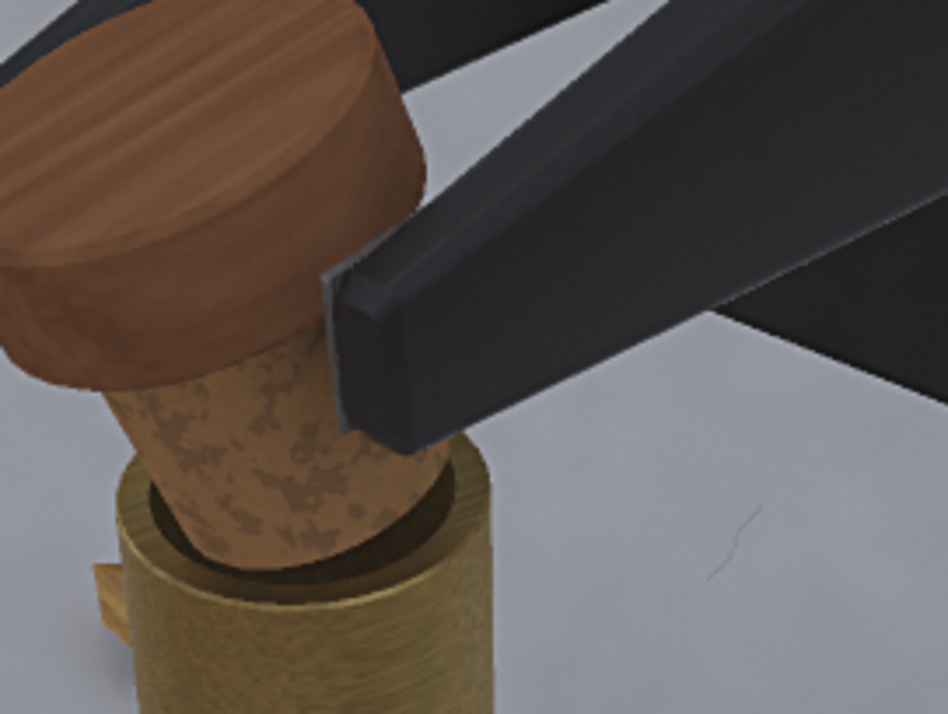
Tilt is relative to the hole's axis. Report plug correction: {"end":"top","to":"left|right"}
{"end":"top","to":"right"}
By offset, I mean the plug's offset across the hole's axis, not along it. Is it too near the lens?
Yes
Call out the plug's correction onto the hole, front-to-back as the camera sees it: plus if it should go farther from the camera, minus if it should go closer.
+4.0 mm
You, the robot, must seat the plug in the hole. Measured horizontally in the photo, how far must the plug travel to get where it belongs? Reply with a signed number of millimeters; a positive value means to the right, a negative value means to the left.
-1.4 mm
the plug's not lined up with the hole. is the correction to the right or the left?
to the left
